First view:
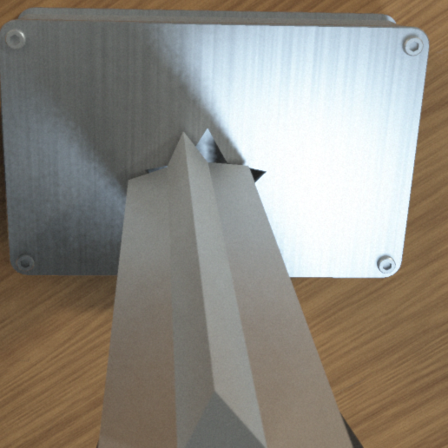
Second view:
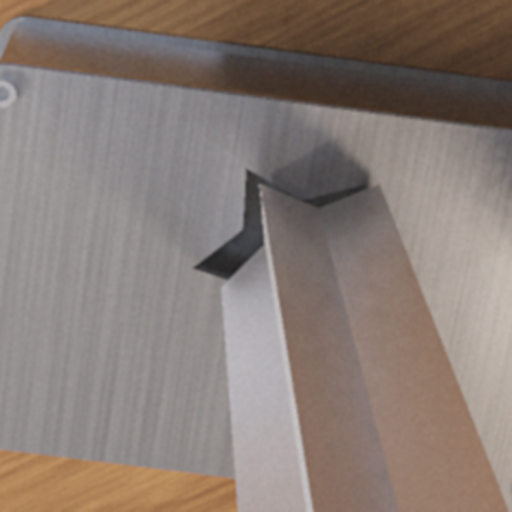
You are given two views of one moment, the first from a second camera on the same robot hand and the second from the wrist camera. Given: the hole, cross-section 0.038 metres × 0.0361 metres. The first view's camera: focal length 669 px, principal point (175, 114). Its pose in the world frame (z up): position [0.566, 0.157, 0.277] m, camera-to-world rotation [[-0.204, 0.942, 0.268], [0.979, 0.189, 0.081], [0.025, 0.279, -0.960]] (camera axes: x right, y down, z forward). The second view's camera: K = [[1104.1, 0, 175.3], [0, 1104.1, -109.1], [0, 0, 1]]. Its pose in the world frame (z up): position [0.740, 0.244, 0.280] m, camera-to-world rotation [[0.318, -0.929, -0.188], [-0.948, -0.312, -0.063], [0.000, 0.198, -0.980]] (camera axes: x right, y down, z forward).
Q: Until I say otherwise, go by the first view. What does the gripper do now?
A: Roll the gripped star-shaped piece 8 deg clockwise, as seen from its rear end. Move the gripped star-shaped piece 5 mm right and 1 mm farther from the camera. Then push it straight in.
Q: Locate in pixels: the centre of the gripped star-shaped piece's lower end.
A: (190, 190)
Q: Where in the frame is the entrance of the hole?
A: (205, 189)
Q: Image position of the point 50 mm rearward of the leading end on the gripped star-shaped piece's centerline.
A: (200, 272)
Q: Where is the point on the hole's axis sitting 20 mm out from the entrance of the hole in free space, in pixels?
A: (210, 216)
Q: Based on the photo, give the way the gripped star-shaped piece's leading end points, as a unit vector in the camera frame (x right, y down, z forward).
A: [-0.03, -0.28, 0.96]
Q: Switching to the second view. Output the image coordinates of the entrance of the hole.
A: (292, 252)
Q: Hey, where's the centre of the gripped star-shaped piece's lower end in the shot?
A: (317, 259)
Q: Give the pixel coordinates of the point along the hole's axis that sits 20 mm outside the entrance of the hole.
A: (304, 310)
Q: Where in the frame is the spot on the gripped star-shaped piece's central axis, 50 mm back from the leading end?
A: (359, 435)
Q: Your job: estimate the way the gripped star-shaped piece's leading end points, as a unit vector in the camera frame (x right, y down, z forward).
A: [0.00, -0.20, 0.98]
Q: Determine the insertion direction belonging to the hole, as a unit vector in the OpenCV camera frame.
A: [0.00, -0.20, 0.98]
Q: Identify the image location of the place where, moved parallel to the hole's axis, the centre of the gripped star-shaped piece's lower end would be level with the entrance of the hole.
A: (316, 255)
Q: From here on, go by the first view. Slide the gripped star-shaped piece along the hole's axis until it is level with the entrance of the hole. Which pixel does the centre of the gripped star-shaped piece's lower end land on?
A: (190, 189)
